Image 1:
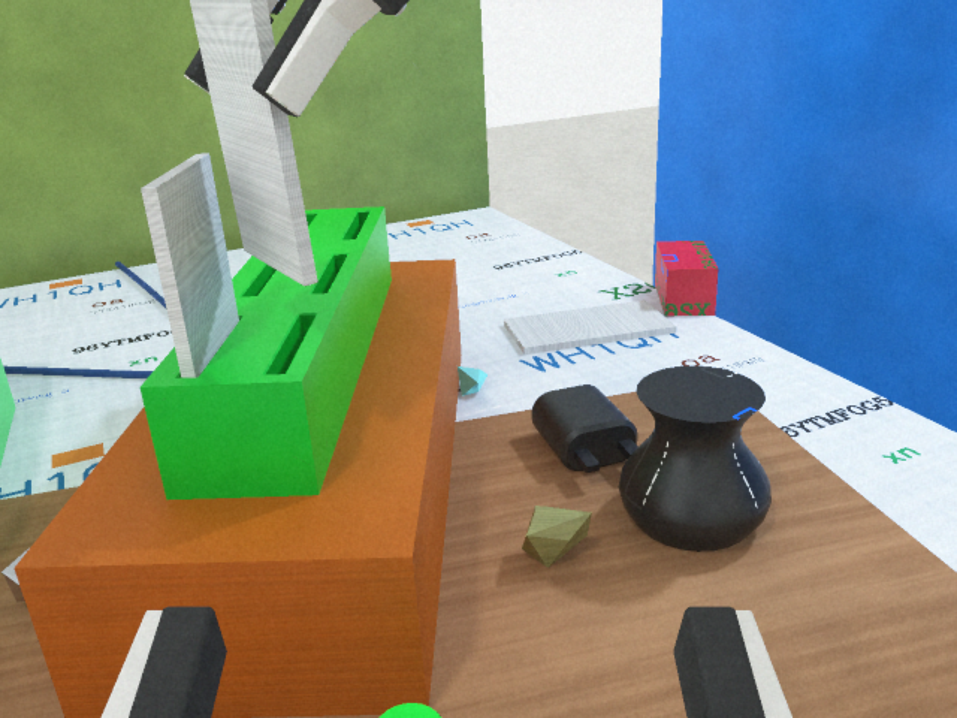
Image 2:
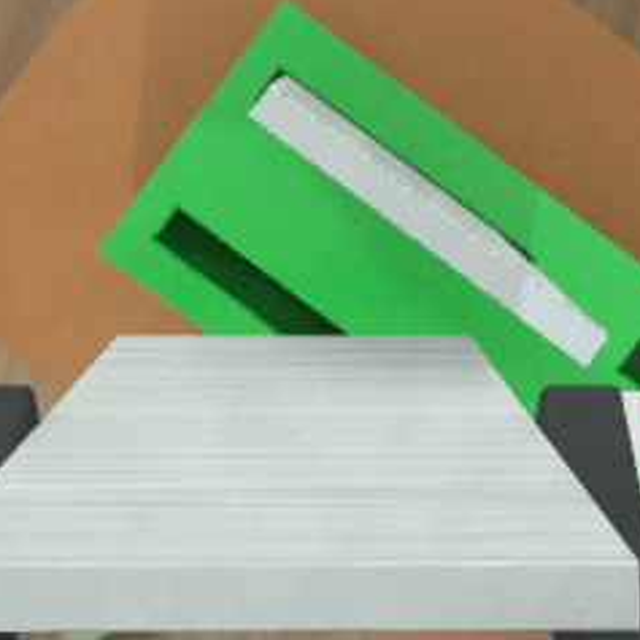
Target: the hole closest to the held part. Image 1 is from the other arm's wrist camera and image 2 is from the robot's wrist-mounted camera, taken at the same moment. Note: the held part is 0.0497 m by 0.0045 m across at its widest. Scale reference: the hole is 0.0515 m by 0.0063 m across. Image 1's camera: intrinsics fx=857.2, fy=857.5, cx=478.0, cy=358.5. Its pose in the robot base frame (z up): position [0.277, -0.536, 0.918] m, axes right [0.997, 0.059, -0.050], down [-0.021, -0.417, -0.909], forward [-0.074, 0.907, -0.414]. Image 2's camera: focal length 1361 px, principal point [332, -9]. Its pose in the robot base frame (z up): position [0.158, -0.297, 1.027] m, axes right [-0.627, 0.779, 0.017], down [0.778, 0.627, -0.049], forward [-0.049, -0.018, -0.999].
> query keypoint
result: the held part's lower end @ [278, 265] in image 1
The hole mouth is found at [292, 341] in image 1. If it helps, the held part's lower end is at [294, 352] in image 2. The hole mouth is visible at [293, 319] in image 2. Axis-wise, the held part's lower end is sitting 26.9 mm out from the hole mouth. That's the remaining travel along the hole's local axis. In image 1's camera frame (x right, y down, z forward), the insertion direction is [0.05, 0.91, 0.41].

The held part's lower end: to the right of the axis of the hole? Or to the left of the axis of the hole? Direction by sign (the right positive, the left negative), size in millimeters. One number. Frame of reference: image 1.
-0.6

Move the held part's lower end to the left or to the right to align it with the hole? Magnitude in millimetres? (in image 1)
right, 0.6 mm

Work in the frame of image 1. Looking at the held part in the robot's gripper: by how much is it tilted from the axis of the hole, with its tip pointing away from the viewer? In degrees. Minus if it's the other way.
1

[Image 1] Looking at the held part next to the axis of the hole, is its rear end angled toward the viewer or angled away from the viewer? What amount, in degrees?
toward, 1 degree

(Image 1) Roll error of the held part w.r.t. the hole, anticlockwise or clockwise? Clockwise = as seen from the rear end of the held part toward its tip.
anticlockwise

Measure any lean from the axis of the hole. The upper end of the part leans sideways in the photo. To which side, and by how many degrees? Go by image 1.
Left, 2°
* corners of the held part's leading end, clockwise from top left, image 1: [244, 251], [256, 247], [318, 282], [304, 286]
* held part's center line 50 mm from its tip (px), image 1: [247, 109]
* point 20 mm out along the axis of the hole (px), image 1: [283, 285]
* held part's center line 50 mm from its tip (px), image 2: [288, 432]
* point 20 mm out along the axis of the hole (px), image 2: [292, 345]
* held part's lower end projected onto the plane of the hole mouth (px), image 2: [296, 316]
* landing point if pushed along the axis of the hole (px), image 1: [290, 341]
